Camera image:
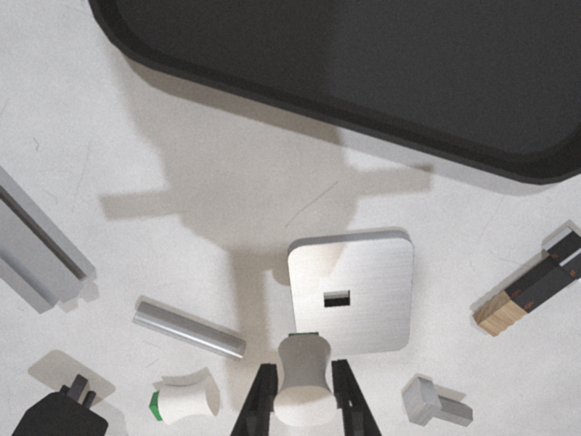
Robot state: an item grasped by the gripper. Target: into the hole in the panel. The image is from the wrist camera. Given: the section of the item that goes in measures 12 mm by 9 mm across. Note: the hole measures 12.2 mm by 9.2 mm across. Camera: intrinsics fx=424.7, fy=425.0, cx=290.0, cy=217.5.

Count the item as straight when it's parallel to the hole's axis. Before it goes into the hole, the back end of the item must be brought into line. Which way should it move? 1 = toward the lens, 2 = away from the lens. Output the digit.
2
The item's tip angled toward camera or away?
away
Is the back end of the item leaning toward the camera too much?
Yes
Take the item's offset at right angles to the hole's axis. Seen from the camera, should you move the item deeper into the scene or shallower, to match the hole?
Deeper
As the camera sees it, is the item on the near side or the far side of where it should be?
the near side
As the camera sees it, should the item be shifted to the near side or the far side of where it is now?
the far side
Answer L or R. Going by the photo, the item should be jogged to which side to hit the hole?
R
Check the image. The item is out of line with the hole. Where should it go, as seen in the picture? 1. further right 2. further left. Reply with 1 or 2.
1
